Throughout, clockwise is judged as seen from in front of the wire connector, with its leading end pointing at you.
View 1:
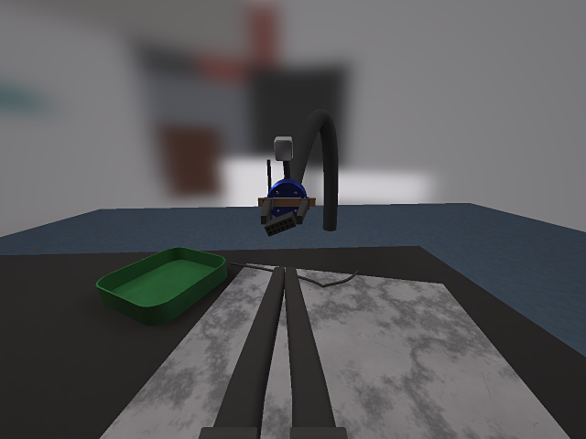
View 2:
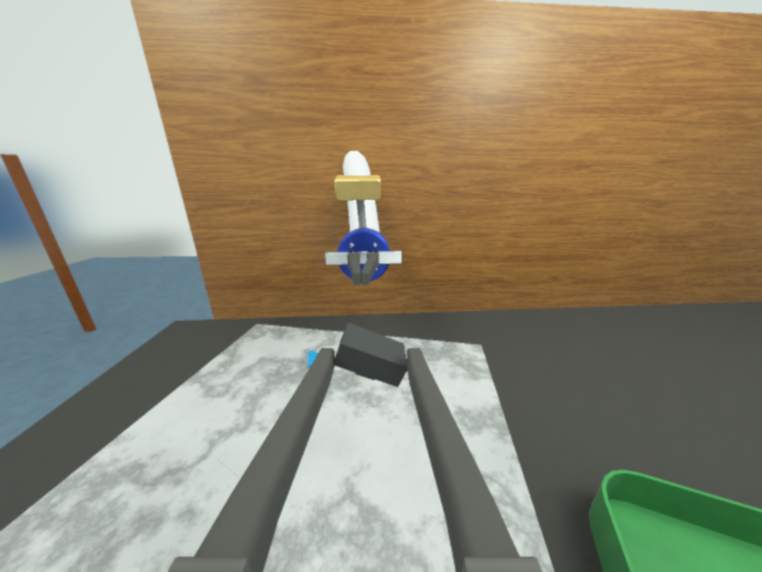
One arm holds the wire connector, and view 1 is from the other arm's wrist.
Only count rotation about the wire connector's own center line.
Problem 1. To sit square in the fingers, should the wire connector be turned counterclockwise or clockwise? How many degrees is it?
clockwise, 22.5 deg
